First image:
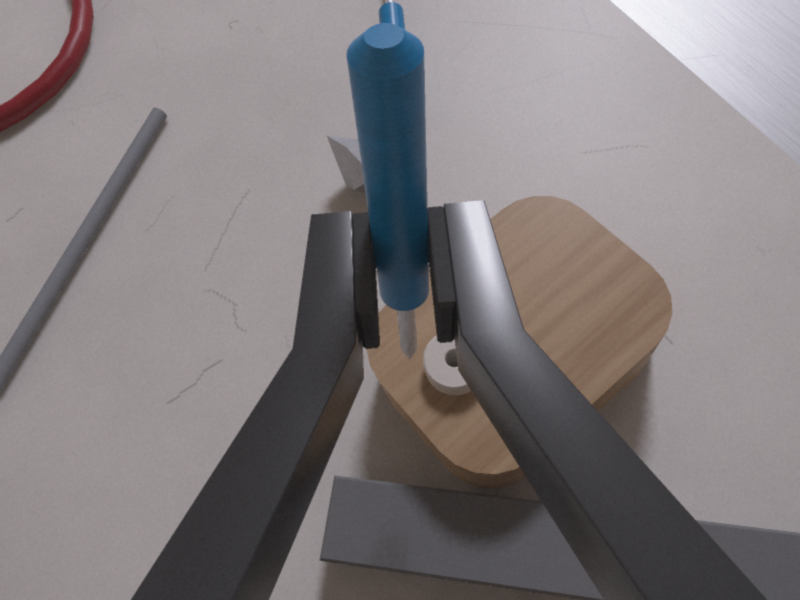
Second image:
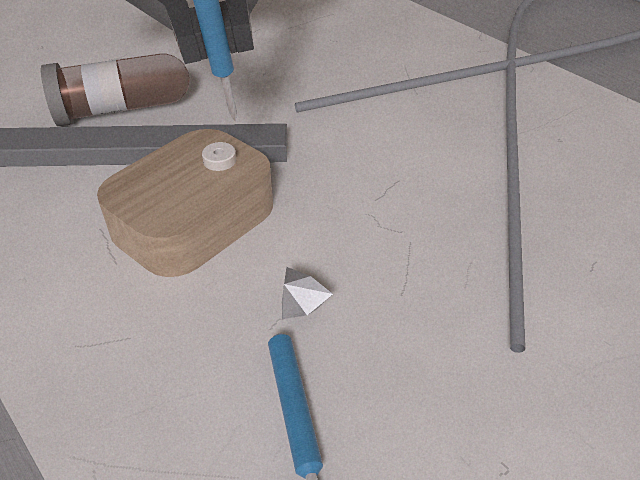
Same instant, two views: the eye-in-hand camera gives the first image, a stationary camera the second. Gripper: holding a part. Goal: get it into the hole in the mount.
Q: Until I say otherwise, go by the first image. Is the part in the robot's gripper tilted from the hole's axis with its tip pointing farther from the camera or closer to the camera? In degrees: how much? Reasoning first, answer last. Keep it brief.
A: If it were straight, the part would be seen about 20° from end-on
It's seen about 27° from end-on
Its rear end leans 27 - 20 = 7° farther from the camera, so its tip points closer to the camera
Final answer: closer, 7°
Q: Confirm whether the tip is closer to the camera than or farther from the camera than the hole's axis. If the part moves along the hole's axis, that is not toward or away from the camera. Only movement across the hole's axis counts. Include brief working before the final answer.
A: The first image: tip at [409, 358], hole at [454, 358]
The second image: tip at [235, 121], hole at [218, 151]
Let g be the gap along the axis, d the offset away from the first image's camera, and s the offset to the right in the first image
s ≈ -8.0 mm
In the first image it looks 1.6 mm out along the axis: 0.33 g + 0.94 d + 0.09 s = 1.6
In the second image it looks 10.1 mm out along the axis: 0.81 g - 0.57 d - 0.12 s = 10.1
Solving: g = 10.4 mm, d = -1.2 mm
Final answer: closer
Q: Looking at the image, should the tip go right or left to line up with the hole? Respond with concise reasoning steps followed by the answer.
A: Tip at [409, 358], hole at [454, 358]
Gap along the axis ≈ 10.4 mm
Pushed straight in, it lands at [416, 375]
Its miss has a component of 40.8 px left
Scale that way ≈ 5.1 px/mm
Offset = 40.8 / 5.1 = 8.0 mm
Final answer: right
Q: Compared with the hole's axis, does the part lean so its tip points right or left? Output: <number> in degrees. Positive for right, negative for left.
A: -7
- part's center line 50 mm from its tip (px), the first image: [394, 162]
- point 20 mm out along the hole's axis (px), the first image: [446, 319]
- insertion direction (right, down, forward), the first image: [0.13, 0.40, 0.90]
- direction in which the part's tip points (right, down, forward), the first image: [0.04, 0.53, 0.85]
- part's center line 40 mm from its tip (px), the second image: [211, 25]
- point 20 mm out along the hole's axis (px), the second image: [211, 104]
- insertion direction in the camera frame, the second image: [0.01, 0.71, 0.70]
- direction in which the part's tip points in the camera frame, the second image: [0.07, 0.60, 0.80]
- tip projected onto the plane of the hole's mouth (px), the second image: [238, 144]
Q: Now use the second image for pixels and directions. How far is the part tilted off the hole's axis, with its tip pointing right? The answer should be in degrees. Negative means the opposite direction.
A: 5
